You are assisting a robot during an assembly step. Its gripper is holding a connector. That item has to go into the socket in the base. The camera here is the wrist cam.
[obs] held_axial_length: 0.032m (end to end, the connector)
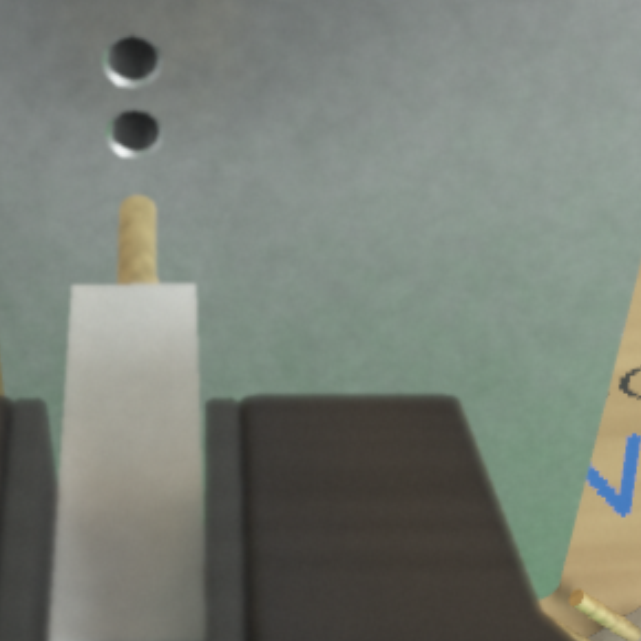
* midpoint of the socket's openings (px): (133, 98)
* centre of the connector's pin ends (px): (138, 245)
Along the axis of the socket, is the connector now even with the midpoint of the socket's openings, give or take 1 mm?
no
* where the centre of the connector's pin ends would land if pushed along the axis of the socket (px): (143, 147)
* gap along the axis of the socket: 9.7 mm
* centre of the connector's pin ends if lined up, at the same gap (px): (127, 195)
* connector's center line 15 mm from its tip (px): (136, 436)
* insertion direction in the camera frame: [0.00, -0.67, 0.74]
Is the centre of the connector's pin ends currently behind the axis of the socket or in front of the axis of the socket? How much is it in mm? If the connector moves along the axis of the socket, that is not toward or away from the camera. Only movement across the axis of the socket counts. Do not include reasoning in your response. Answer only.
3.5 mm behind
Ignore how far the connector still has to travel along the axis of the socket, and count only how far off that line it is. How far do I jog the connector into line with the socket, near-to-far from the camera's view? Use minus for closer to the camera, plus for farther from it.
-3.5 mm
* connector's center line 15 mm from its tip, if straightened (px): (129, 435)
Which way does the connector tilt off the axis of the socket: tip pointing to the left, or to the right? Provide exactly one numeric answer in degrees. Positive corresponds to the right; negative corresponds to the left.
-1
